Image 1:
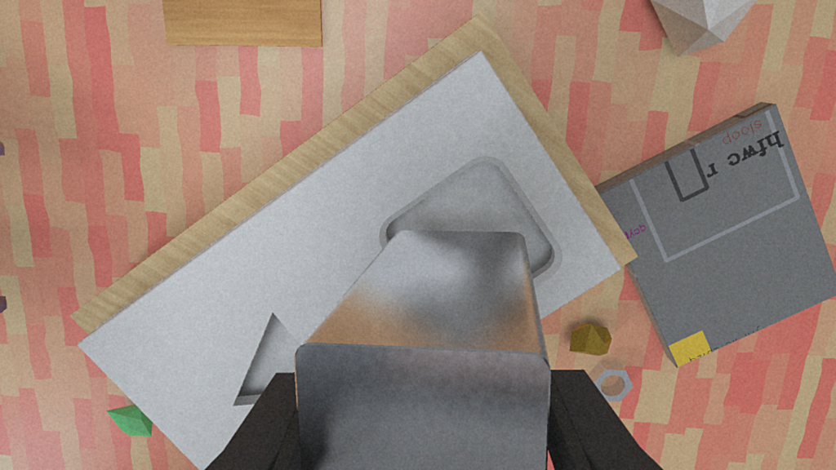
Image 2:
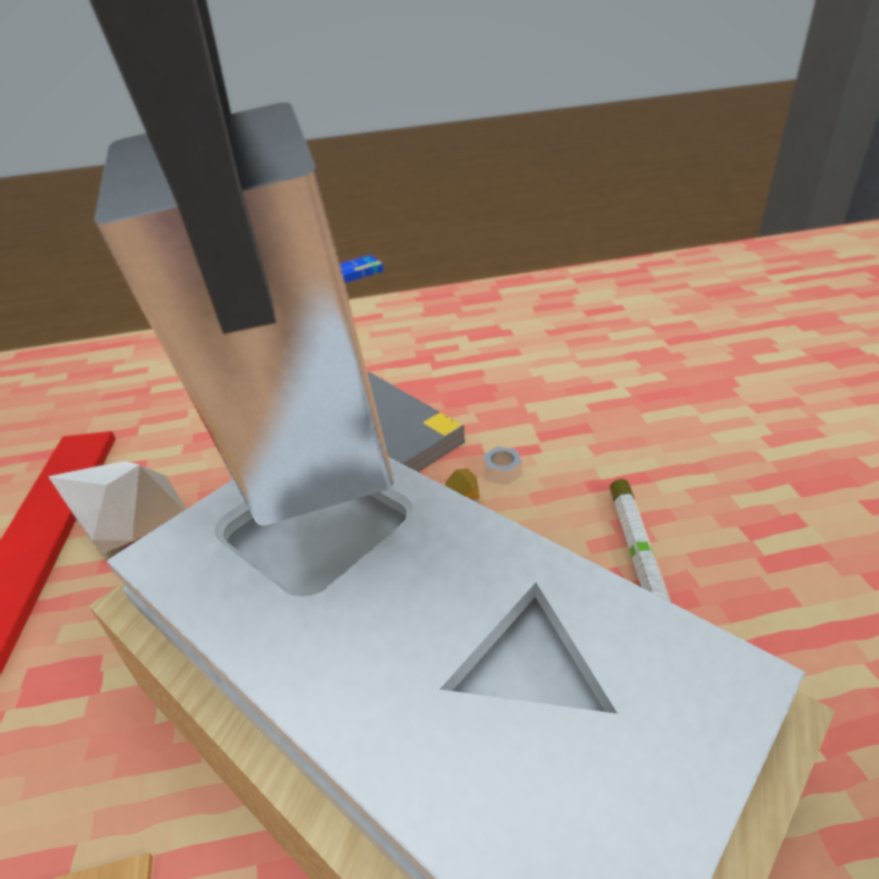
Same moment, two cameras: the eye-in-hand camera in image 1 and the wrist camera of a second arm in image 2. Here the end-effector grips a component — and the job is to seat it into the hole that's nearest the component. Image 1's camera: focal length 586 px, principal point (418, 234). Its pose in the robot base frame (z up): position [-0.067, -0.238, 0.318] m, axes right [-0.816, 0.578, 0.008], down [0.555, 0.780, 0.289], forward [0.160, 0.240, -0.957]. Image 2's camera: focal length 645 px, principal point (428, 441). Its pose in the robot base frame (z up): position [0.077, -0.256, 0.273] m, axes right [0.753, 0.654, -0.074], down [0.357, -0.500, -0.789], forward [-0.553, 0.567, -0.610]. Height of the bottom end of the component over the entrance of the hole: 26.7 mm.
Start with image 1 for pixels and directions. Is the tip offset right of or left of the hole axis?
Left

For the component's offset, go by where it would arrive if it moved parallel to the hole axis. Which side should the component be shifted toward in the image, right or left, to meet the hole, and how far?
Right, 7.1 mm

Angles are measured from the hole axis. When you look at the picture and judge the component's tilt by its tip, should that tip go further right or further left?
The tip should go further left.

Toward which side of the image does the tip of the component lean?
Right

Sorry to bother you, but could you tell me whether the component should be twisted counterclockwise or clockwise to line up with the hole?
Counterclockwise

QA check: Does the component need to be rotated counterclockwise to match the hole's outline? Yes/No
Yes

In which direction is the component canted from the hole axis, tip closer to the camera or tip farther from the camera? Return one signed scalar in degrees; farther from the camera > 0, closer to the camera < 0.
+7

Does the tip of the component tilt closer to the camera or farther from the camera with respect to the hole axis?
Farther

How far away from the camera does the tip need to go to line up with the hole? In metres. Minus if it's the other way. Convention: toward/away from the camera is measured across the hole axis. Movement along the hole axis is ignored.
-0.0033

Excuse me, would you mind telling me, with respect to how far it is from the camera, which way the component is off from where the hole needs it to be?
Too far from the camera
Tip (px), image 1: (458, 294)
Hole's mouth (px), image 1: (471, 247)
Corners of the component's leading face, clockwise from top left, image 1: (393, 229), (525, 231), (522, 357), (395, 352)
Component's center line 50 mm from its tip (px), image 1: (440, 371)
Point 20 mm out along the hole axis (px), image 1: (477, 269)
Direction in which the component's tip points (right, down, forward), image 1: [0.14, -0.20, 0.97]
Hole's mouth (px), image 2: (314, 517)
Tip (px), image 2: (316, 457)
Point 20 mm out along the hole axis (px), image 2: (301, 466)
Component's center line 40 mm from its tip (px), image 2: (272, 340)
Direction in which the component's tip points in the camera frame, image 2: [0.12, 0.68, 0.73]
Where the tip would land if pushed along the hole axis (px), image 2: (332, 527)
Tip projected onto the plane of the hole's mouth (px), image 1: (452, 262)

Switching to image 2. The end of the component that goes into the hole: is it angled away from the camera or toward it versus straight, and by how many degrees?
Away from the camera, 8°

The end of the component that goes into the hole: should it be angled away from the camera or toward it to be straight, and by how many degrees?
Toward the camera, 8°
